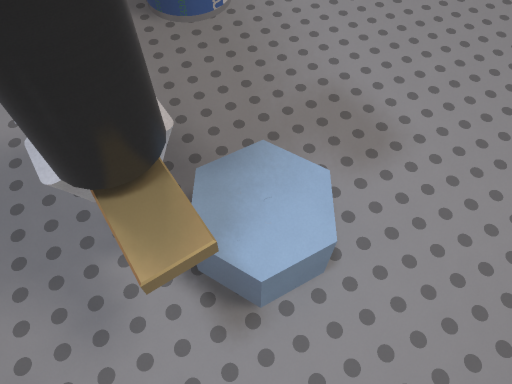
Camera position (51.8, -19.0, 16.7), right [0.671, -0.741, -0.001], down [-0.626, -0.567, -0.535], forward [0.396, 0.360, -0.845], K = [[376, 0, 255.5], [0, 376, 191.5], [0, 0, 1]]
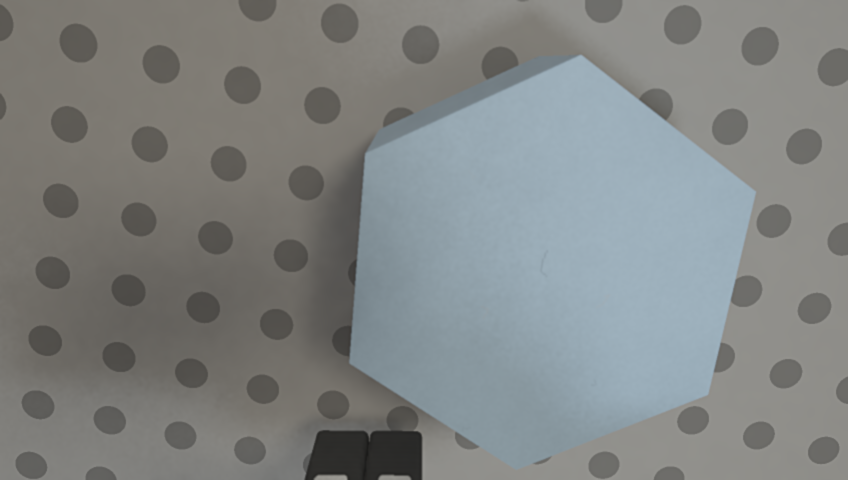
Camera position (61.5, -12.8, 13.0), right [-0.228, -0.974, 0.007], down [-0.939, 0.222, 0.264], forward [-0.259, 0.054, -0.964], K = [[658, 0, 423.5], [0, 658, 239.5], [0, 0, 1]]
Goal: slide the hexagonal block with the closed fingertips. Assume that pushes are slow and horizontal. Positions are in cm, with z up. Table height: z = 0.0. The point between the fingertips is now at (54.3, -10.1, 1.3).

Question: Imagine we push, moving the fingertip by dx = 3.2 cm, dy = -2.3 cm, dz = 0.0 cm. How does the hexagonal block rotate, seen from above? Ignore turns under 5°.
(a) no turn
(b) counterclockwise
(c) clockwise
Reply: c
